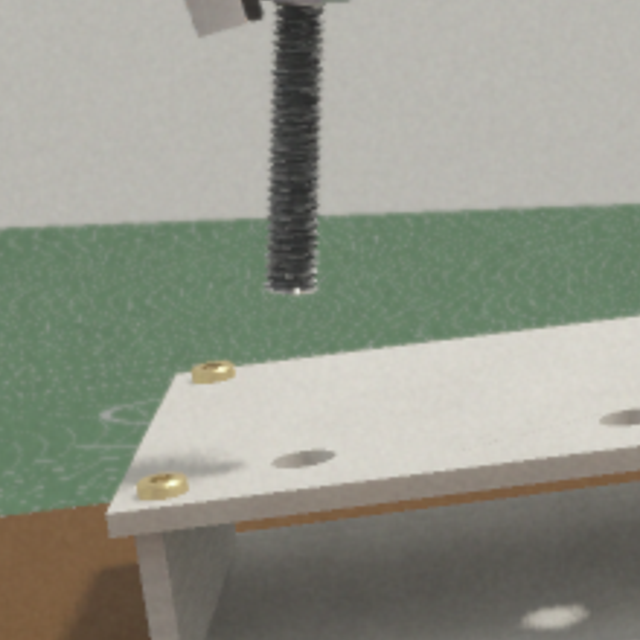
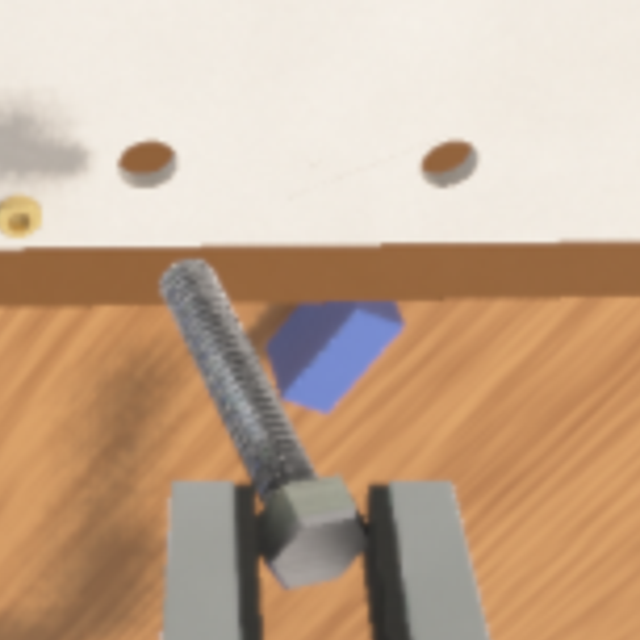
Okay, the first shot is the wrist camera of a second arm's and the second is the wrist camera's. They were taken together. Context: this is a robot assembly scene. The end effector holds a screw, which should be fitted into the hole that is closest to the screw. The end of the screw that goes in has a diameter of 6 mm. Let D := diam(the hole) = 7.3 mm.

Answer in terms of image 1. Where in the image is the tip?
[290, 290]
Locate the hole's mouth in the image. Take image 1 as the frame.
[303, 459]
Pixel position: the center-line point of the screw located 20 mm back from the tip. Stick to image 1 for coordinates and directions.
[296, 109]
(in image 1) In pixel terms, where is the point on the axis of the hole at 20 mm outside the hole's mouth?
[277, 285]
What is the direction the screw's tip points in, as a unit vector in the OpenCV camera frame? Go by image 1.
[-0.06, 0.98, 0.17]
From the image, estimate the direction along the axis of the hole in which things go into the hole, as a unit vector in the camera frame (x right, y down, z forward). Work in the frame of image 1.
[0.11, 0.97, 0.21]
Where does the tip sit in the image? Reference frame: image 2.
[185, 278]
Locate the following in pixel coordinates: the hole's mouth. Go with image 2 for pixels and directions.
[147, 165]
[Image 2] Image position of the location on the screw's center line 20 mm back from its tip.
[253, 416]
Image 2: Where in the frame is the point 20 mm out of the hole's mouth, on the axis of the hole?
[174, 284]
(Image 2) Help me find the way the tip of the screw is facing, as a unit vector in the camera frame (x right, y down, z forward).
[-0.29, -0.54, 0.79]
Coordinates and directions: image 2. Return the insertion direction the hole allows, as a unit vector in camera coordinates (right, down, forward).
[-0.12, -0.57, 0.81]
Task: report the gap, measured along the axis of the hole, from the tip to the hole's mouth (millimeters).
19.2 mm
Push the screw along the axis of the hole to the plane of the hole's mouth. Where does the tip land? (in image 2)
[159, 164]
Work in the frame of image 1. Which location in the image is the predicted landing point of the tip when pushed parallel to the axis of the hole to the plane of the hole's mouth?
[315, 457]
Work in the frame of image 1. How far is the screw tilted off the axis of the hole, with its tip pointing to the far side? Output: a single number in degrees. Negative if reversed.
-0.7
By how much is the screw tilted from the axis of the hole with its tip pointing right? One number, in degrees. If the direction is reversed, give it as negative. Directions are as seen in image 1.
-9.9
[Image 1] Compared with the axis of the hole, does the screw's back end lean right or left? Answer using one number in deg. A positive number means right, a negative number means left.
9.9
